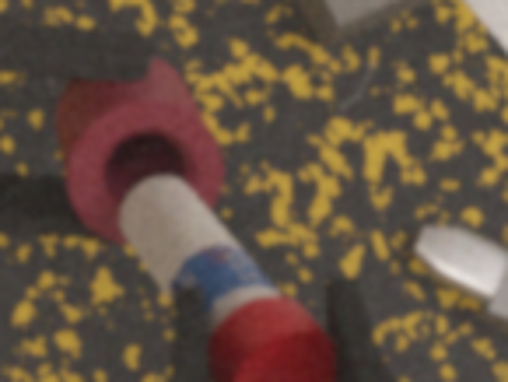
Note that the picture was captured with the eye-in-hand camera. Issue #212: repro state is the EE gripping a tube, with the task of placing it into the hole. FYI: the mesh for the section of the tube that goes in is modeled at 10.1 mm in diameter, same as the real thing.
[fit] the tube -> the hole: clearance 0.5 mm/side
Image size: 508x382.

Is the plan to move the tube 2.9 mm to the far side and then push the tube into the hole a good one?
No. That move goes the wrong way. Swing the tube's back end 9° left and 6° to the near side, pivoting on its leading end. Move the tube 2.9 mm to the near side. Then push it straight in.
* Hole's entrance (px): [146, 176]
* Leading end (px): [155, 209]
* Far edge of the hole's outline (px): [159, 212]
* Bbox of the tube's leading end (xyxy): [122, 177, 189, 241]
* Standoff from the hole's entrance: 4.4 mm
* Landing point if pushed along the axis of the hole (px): [150, 196]
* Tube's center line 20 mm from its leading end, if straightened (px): [182, 282]
